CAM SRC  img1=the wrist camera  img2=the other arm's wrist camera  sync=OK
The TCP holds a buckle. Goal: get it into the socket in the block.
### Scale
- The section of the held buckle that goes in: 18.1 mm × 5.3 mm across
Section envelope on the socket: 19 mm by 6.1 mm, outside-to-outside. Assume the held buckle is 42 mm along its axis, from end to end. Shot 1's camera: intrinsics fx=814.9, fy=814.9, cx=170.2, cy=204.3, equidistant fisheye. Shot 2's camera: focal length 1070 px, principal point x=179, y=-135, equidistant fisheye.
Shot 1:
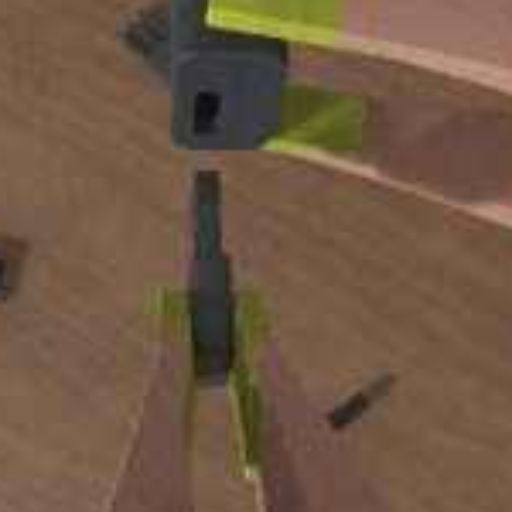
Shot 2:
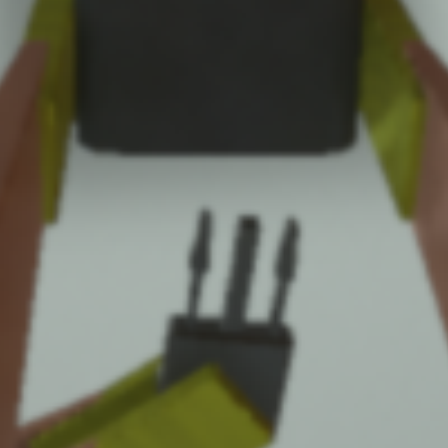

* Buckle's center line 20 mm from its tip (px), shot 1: x=207, y=271
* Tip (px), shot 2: x=249, y=219
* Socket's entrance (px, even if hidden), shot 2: x=233, y=124
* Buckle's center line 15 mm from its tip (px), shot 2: x=236, y=298
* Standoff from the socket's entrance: 17.2 mm
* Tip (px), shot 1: x=204, y=189
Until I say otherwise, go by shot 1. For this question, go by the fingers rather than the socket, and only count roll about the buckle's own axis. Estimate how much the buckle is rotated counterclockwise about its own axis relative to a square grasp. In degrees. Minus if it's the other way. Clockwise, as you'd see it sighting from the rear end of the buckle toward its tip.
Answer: 0
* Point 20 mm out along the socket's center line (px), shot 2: x=230, y=237
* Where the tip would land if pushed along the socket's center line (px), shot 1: x=203, y=121
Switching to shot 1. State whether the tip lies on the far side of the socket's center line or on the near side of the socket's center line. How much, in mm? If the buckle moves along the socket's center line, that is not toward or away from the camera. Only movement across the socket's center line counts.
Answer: 3.2 mm to the far side
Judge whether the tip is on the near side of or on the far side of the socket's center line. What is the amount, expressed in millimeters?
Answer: 3.2 mm to the far side
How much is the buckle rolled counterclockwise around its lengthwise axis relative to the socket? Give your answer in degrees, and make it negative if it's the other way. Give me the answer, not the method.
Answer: 0
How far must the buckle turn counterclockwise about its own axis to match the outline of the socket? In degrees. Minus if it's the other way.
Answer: 0
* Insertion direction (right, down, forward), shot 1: [0.00, -0.92, 0.40]
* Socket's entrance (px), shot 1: x=207, y=114
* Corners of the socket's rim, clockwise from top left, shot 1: x=195, y=92, x=224, y=93, x=218, y=134, x=192, y=134
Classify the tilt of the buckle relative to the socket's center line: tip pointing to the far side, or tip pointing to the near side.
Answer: Far side
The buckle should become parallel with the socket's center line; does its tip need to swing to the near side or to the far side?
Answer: Near side
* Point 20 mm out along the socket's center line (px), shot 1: x=209, y=195
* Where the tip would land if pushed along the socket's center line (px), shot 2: x=253, y=122
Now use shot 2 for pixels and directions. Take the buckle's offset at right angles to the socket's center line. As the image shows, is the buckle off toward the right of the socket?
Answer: Yes
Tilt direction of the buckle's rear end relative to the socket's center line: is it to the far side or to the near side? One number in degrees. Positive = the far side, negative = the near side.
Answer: -1
